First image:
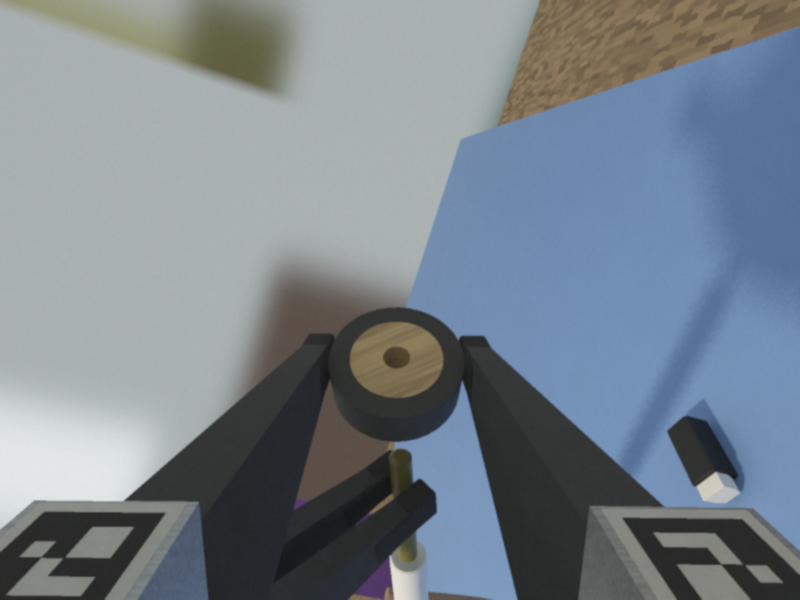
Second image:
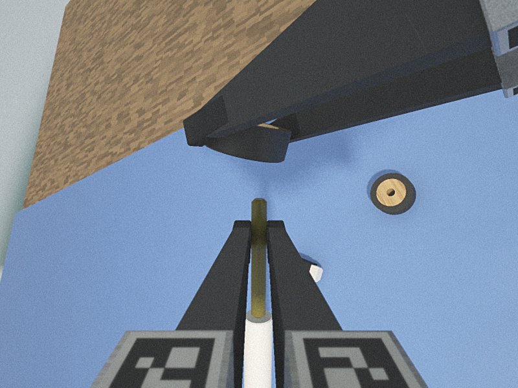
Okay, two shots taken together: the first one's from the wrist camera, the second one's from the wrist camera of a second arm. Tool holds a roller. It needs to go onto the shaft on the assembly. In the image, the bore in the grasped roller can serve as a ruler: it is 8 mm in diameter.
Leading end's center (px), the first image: x=396, y=384
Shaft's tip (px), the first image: x=400, y=454
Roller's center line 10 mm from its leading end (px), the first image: x=396, y=365
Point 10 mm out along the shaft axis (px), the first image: x=398, y=433
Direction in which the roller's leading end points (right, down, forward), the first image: [-0.01, 0.68, 0.73]
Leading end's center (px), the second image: x=243, y=151
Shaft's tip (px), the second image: x=259, y=198
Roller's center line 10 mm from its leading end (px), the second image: x=248, y=130
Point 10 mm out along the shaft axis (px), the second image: x=259, y=177
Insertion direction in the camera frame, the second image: [-0.01, 0.98, 0.18]
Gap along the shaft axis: 21.6 mm
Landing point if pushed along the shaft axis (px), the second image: x=243, y=196
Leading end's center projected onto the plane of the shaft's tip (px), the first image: x=399, y=431
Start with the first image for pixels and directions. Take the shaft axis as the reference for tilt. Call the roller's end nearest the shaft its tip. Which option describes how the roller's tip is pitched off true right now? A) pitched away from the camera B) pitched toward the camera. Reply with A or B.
A
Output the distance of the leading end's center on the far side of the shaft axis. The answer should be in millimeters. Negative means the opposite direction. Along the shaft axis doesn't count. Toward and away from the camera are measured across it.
9.7
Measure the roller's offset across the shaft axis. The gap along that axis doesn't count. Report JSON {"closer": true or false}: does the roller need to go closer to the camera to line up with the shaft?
{"closer": true}
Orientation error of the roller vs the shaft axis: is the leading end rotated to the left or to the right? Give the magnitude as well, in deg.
3° left
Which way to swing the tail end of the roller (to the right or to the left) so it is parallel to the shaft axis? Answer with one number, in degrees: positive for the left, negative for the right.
3
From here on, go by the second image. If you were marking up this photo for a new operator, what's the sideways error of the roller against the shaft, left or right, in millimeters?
Left, 7.4 mm
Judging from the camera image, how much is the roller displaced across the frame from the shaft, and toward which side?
7.4 mm toward the left
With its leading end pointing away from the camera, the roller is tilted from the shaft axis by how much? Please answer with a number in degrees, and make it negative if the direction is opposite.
6
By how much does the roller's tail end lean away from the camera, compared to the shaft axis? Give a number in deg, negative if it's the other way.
-6
